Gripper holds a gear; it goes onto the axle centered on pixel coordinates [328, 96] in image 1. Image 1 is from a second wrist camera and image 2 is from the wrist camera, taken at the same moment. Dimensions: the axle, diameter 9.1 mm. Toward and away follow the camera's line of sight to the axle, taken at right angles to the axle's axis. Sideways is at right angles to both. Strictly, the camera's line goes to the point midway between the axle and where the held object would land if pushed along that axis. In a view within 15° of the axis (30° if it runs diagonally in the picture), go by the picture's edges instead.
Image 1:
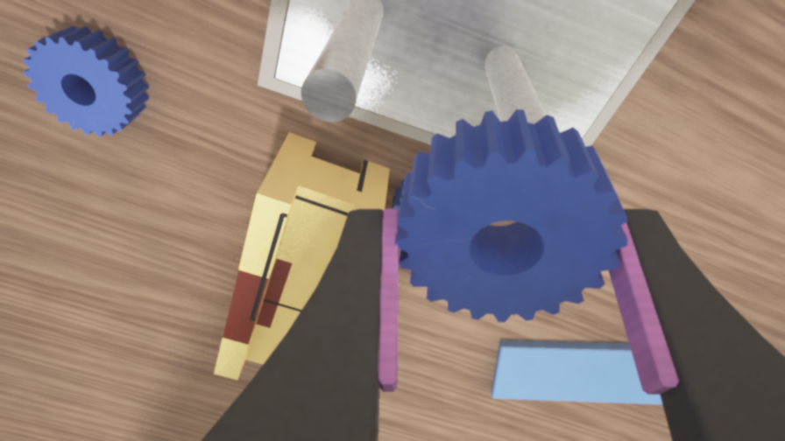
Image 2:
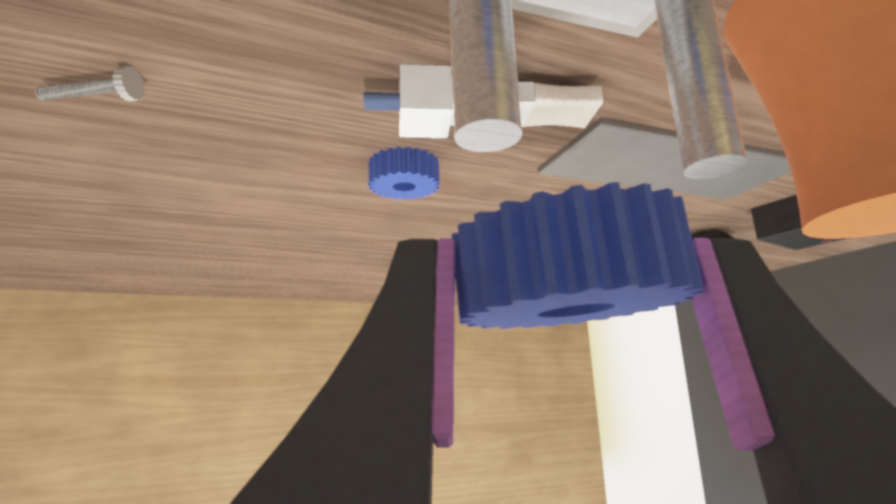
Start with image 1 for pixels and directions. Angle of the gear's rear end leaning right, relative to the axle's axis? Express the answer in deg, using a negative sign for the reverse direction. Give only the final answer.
-3.1
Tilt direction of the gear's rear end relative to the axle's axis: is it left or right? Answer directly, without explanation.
Left
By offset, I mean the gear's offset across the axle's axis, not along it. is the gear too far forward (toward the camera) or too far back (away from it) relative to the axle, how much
too far back, 10 mm
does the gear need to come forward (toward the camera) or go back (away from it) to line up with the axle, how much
forward, 10 mm
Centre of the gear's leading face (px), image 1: x=500, y=201
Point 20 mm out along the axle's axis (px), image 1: x=301, y=159
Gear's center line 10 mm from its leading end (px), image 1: x=505, y=244
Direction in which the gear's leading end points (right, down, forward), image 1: [0.12, -0.62, 0.78]
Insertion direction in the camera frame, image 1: [0.06, -0.62, 0.78]
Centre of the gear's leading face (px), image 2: x=562, y=228
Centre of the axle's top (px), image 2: x=714, y=167
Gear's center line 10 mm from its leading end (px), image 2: x=574, y=302
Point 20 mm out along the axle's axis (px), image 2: x=737, y=291
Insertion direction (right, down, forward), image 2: [-0.03, -0.96, 0.27]
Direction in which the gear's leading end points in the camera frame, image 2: [-0.09, -0.96, 0.27]
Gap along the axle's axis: 13 mm
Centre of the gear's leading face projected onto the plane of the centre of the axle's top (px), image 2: x=554, y=142
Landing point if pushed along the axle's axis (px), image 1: x=491, y=158
